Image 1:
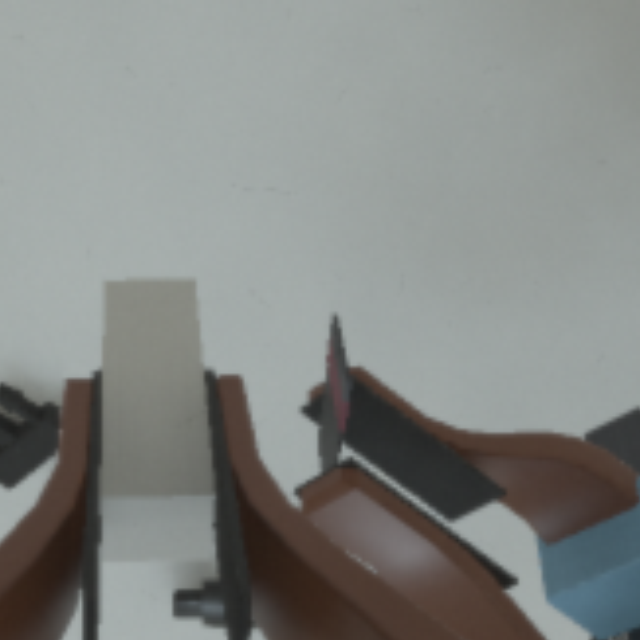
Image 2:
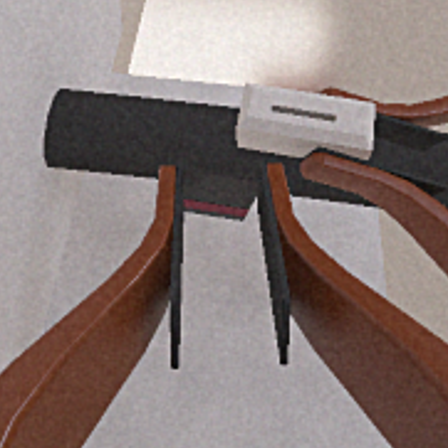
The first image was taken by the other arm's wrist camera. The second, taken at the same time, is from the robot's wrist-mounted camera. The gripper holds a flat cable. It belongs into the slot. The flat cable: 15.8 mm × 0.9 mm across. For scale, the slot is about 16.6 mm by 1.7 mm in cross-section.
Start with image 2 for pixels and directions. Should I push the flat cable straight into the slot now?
Not yet. Swing the flat cable's rear end 9° to the left, pivoting on its tip. Turn it 4° clockwise, as seen from its rear end. Move the flat cable 21.2 mm to the right and 27.7 mm away from the viewer. Then guide it straight in.
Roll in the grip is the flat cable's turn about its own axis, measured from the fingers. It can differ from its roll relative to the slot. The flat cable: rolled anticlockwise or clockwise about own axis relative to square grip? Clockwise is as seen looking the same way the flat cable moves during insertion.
clockwise
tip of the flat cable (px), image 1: (341, 345)
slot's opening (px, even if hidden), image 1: (156, 444)
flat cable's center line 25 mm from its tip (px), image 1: (326, 461)
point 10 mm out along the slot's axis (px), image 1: (155, 486)
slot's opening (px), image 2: (302, 113)
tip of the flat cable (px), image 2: (209, 214)
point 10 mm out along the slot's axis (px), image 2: (306, 96)
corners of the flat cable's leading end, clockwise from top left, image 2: (176, 206), (243, 217), (242, 221), (175, 210)
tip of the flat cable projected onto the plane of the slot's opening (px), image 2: (210, 215)
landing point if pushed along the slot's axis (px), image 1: (342, 340)
